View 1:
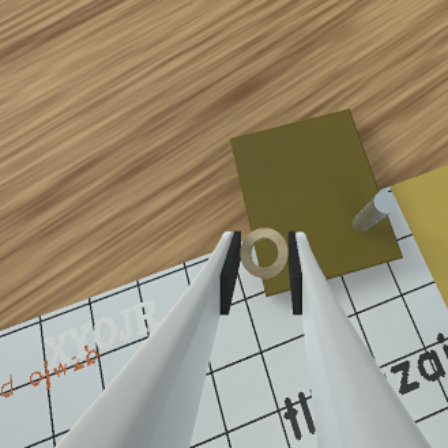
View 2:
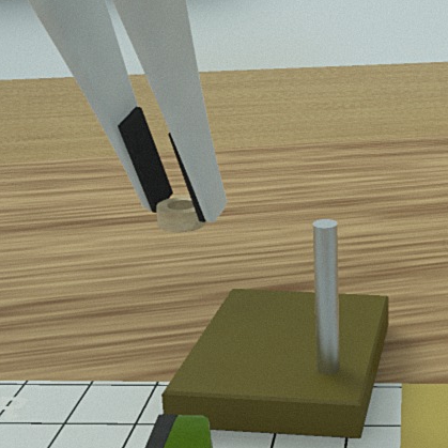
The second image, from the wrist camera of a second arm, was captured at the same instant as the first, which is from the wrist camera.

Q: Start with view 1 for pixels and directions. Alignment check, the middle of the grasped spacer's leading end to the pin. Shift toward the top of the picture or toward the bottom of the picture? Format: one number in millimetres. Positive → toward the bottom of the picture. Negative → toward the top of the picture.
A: -17.1
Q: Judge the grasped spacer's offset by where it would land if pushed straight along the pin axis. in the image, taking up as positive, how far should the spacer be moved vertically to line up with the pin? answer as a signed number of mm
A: +17.1 mm
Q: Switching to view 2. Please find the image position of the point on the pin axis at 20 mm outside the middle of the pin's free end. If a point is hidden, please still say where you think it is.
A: [323, 163]
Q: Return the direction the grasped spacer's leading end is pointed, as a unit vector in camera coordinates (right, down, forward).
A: [-0.03, 0.96, 0.29]
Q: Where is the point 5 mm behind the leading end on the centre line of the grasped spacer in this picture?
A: [181, 208]
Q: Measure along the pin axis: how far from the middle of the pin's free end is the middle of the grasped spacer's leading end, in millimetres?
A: 0.3 mm
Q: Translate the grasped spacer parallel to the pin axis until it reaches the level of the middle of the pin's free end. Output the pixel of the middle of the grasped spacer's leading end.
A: [182, 224]
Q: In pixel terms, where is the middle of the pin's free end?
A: [325, 223]
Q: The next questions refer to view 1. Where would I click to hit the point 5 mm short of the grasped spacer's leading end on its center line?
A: [264, 252]
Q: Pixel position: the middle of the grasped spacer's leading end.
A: [264, 253]
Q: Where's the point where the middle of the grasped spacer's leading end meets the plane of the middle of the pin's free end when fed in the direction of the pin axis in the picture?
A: [264, 254]
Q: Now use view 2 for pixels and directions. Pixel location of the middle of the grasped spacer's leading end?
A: [182, 223]
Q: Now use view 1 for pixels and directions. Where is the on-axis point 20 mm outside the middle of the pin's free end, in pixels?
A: [400, 189]
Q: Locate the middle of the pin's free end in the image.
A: [385, 202]
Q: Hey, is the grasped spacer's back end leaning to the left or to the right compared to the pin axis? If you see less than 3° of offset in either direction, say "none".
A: none
